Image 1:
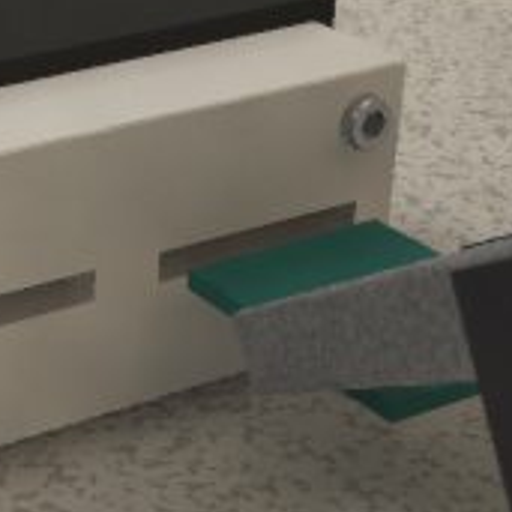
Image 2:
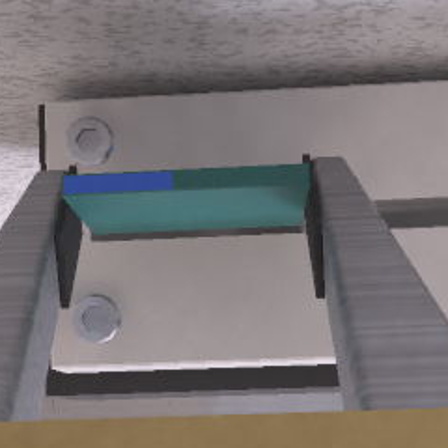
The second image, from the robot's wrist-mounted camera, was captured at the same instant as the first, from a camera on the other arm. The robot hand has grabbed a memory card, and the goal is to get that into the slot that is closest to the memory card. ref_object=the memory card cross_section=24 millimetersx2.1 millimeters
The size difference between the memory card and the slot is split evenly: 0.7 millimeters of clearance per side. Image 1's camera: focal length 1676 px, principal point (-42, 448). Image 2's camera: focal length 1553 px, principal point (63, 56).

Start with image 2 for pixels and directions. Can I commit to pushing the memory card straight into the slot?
Yes. It's lined up and straight, so slide it straight in.
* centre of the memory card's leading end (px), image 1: (281, 251)
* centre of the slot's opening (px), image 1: (259, 241)
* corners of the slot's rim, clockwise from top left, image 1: (159, 252), (356, 200), (353, 230), (158, 283)
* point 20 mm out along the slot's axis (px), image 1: (383, 314)
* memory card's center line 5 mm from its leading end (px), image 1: (311, 269)
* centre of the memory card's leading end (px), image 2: (195, 221)
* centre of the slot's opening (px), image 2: (196, 222)
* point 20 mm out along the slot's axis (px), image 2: (190, 199)
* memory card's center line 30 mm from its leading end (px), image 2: (185, 182)
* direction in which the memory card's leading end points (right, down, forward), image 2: [0.12, 0.23, 0.97]
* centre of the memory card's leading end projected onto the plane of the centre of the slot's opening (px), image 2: (197, 225)
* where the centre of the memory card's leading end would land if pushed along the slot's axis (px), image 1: (259, 238)
